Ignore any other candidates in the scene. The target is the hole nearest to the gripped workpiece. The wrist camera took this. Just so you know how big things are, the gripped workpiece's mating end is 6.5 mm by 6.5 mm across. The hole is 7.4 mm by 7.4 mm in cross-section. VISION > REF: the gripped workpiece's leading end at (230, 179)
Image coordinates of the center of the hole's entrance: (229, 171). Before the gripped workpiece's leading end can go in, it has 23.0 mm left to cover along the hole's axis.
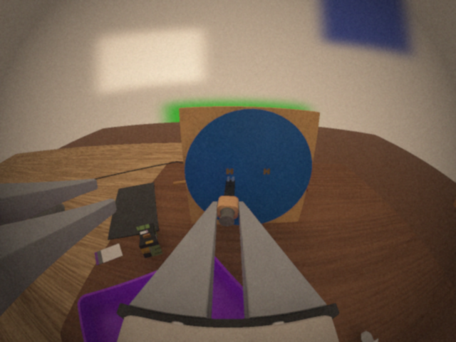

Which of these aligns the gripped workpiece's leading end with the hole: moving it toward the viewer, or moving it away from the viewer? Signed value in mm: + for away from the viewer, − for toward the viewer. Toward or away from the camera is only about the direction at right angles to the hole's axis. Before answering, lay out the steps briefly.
Tip at (230, 179), hole at (229, 171)
Gap along the axis ≈ 23.0 mm
Pushed straight in, it lands at (230, 169)
Its miss has a component of 2.4 px toward the viewer
Scale that way ≈ 0.84 px/mm
Offset = 2.4 / 0.84 = 2.9 mm
So: 2.9
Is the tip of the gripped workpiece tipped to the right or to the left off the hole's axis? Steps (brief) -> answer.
Tip at (230, 179)
50 mm back along its center line: (227, 212)
If it were straight, that would be at (231, 212)
The difference has a component of 4.4 px to the left
At about 1.39 px/mm, that's 4.4 / 1.39 = 3.2 mm
Its tail end leans asin(3.2 / 50) = 4° that way, so its tip points to the right
So: right
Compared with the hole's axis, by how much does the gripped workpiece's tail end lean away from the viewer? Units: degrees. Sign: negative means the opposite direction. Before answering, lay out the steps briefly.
If it were straight, the gripped workpiece would be seen about 28° from end-on
It's seen about 29° from end-on
Its tail end leans 29 - 28 = 1° away from the viewer, so its tip points toward the viewer
So: 1
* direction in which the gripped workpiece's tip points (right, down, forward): [0.06, -0.44, 0.90]
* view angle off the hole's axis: 26 degrees
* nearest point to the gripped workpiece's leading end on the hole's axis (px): (230, 182)
